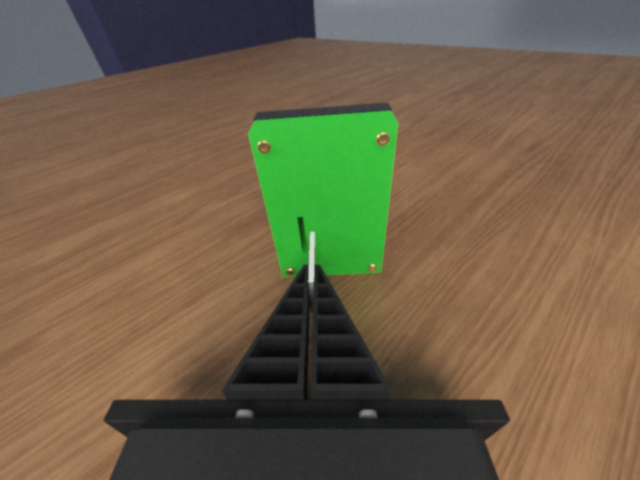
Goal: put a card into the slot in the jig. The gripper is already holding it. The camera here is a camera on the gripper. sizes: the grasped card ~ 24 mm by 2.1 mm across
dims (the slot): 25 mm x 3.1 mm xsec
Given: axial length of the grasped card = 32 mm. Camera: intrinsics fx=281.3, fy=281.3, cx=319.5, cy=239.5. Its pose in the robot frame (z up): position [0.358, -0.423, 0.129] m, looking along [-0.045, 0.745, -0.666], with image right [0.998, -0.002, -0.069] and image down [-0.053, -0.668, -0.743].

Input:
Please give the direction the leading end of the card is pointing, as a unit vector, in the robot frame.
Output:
[0.00, 1.00, 0.02]
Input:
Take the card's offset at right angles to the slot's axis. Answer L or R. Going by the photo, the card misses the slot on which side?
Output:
R
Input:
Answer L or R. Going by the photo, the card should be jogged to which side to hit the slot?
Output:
L
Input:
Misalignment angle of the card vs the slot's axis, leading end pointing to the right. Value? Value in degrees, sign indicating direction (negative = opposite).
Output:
0
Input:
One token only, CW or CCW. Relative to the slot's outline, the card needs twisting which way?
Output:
CCW
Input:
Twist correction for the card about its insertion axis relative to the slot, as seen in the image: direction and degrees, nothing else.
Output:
counterclockwise 4°
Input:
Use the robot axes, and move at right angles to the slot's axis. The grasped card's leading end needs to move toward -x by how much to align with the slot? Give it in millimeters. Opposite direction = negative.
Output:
5
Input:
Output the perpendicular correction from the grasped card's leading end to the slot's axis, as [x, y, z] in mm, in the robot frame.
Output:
[-4.7, 0.0, 7.4]
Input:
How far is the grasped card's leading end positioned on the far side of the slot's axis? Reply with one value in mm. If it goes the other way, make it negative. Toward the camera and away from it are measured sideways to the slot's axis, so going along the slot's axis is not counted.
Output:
7
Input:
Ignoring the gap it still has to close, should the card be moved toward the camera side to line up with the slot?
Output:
Yes
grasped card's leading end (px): [312, 248]
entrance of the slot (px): [302, 235]
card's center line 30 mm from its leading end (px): [311, 294]
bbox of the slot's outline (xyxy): [296, 216, 308, 252]
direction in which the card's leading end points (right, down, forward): [0.00, -0.68, 0.73]
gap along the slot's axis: 2 mm
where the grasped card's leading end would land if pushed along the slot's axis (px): [312, 245]
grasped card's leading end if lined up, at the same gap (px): [302, 238]
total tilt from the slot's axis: 1°
